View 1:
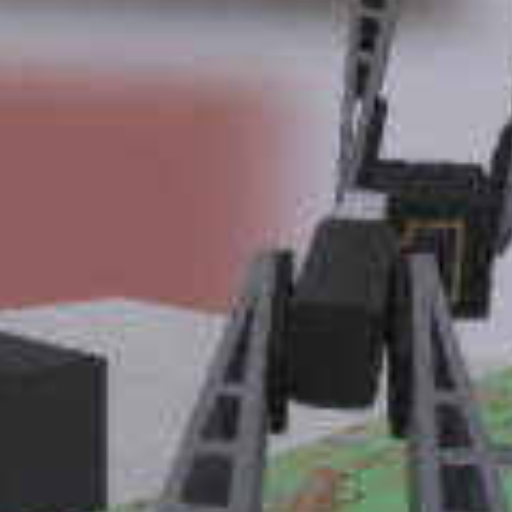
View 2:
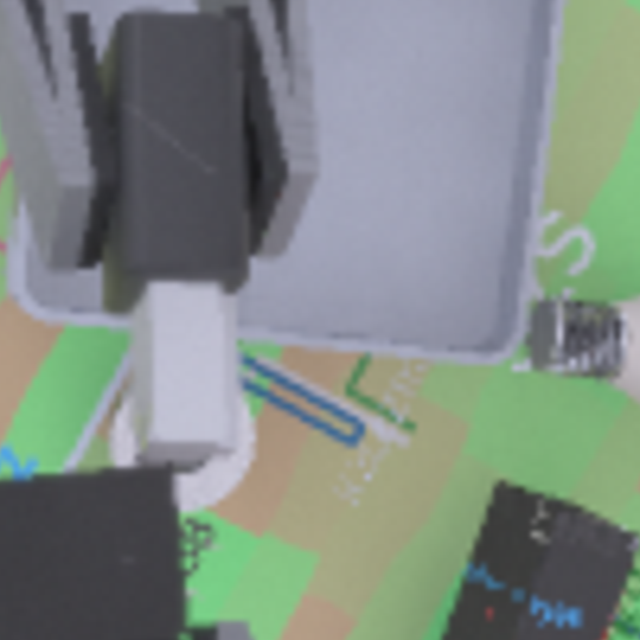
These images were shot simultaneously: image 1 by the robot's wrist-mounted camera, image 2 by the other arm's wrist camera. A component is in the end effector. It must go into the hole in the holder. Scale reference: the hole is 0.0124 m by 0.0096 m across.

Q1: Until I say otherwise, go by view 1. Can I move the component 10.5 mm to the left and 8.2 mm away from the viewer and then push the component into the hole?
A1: No. That move goes the wrong way. Swing the component's back end 6.7° to the right and 5.2° toward the viewer, pivoting on its tip. Move the component 10.5 mm to the right and 8.2 mm away from the viewer. Then push it straight in.
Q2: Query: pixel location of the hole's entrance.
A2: [432, 261]
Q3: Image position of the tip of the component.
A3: [364, 223]
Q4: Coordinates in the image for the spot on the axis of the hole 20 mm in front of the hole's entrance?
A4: [441, 310]
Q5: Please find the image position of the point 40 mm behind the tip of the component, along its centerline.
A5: [333, 352]
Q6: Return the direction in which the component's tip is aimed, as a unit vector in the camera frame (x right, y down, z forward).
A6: [0.07, -0.36, 0.93]
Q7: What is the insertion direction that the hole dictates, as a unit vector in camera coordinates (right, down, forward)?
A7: [-0.04, -0.27, 0.96]
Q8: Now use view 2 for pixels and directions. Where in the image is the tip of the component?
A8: [178, 452]
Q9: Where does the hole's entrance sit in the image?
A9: [48, 479]
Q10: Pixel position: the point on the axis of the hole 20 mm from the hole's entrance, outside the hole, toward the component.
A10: [27, 275]
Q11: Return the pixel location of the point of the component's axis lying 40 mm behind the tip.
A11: [167, 59]
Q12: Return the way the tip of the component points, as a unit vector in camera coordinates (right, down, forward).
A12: [0.02, 0.99, -0.14]
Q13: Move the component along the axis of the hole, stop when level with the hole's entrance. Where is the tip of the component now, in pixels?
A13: [179, 463]
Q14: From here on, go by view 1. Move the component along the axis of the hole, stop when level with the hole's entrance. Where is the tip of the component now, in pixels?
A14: [364, 221]
